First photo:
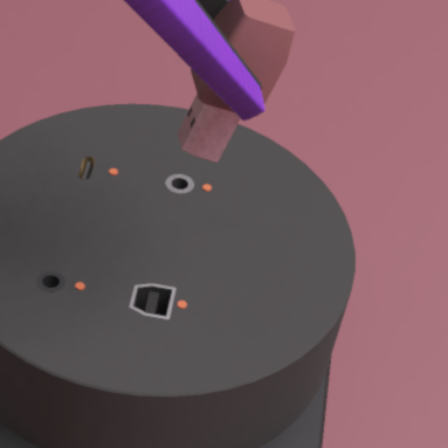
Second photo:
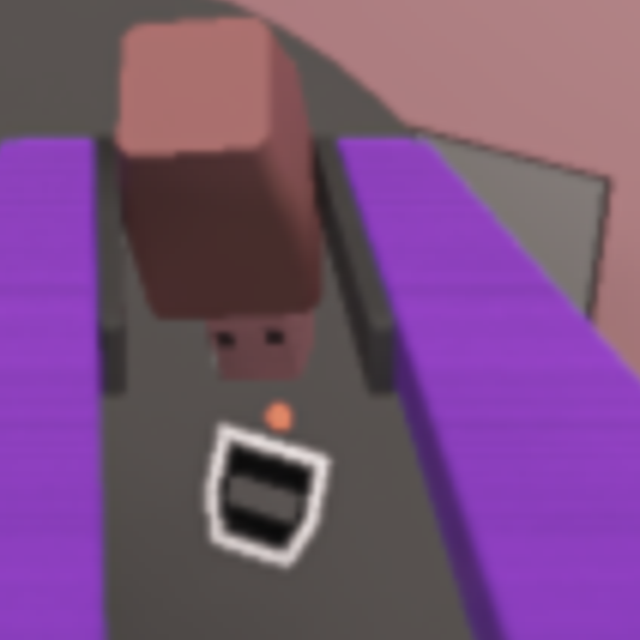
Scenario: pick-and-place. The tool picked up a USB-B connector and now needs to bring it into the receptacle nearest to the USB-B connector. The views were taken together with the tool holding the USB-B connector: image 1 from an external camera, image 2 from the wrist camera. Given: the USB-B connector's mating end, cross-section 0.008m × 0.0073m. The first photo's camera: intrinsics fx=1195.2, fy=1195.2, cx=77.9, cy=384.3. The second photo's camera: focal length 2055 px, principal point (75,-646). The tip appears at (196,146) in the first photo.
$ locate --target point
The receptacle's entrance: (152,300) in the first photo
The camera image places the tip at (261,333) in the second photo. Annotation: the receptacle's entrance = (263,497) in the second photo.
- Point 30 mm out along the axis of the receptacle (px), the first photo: (165,198)
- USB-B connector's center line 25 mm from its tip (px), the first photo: (254,33)
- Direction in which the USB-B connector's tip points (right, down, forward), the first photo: [-0.35, 0.68, 0.64]
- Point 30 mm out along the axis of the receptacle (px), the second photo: (251,436)
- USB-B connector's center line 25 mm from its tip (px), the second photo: (205,126)
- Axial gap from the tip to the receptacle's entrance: 44.4 mm
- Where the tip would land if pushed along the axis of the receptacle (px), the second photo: (276,441)
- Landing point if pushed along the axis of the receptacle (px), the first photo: (173,304)
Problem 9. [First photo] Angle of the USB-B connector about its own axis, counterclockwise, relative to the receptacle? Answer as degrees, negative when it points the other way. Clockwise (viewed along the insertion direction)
+16
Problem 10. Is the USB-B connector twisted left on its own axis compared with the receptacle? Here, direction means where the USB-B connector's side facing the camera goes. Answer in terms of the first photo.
No
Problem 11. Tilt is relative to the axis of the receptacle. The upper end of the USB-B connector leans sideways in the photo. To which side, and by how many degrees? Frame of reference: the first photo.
Right, 17°
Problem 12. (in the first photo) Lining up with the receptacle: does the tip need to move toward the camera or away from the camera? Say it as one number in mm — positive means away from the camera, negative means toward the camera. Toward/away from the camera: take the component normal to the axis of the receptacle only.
+0.5
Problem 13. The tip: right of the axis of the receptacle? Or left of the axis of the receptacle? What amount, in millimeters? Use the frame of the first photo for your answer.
Right, 4.6 mm
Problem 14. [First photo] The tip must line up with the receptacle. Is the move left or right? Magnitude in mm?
Left, 4.6 mm
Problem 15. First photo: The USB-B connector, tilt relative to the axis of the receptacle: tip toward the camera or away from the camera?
Toward
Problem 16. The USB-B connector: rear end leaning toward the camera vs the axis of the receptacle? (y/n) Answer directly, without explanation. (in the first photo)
No
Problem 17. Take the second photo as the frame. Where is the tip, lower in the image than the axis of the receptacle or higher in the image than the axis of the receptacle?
Higher
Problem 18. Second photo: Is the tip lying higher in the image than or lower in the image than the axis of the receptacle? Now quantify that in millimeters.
Higher, 4.4 mm
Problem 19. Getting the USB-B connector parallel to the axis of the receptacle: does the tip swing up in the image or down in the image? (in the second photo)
Up
